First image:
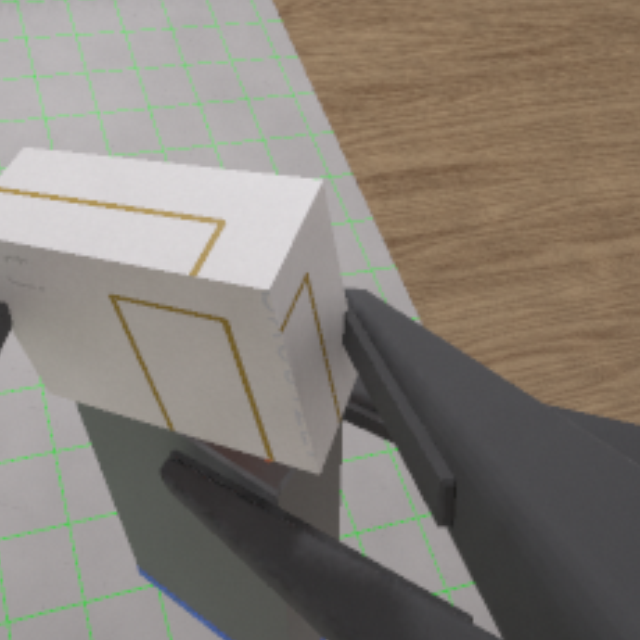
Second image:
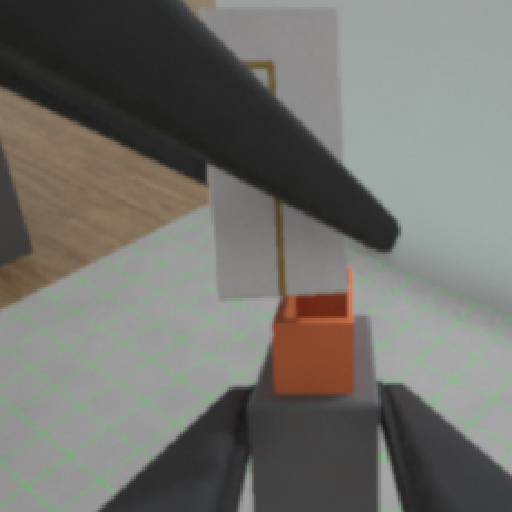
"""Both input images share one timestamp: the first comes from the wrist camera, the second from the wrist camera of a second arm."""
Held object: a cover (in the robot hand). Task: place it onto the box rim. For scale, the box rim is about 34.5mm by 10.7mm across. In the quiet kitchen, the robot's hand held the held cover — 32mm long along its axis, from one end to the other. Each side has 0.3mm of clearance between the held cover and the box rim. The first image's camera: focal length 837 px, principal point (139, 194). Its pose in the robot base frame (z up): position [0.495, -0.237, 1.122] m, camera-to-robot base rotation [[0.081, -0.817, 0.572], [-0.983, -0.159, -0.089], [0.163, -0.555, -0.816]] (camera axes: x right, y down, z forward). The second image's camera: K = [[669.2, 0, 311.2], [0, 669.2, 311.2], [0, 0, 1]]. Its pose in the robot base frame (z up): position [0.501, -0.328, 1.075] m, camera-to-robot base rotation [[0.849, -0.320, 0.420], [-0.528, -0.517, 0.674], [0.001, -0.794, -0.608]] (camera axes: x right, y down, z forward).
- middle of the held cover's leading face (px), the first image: (196, 383)
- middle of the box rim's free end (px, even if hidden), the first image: (184, 335)
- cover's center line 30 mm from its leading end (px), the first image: (131, 219)
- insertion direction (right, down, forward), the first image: [0.15, 0.71, 0.69]
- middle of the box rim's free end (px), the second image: (318, 290)
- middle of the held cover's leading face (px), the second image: (268, 282)
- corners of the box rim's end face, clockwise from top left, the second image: (292, 266), (352, 265), (353, 322), (271, 323)
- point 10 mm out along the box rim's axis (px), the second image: (316, 226)
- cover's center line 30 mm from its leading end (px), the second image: (257, 67)
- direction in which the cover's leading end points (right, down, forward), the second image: [0.04, 0.99, 0.13]
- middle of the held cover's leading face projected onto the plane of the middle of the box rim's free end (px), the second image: (269, 303)
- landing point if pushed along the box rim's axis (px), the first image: (199, 395)
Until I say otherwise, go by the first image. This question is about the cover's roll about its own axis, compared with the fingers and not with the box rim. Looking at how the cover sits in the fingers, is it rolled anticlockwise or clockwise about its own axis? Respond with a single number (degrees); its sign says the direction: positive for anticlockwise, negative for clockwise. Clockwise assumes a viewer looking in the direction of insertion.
-27
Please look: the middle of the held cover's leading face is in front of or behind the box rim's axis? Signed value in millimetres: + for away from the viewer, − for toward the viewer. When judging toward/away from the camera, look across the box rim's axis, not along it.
-10.1
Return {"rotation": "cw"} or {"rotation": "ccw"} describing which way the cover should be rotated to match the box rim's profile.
{"rotation": "cw"}
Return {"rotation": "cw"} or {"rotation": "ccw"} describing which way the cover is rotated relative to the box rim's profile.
{"rotation": "ccw"}
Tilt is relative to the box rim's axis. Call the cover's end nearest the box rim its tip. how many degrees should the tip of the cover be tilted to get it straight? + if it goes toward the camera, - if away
-5°
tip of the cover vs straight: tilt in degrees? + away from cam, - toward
-5°
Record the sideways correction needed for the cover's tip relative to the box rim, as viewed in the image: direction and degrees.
Left, 7°
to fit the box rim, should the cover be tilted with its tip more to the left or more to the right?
left
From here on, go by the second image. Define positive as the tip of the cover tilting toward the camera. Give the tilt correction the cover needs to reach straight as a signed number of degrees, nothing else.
-9
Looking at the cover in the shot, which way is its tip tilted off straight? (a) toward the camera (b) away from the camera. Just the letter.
a
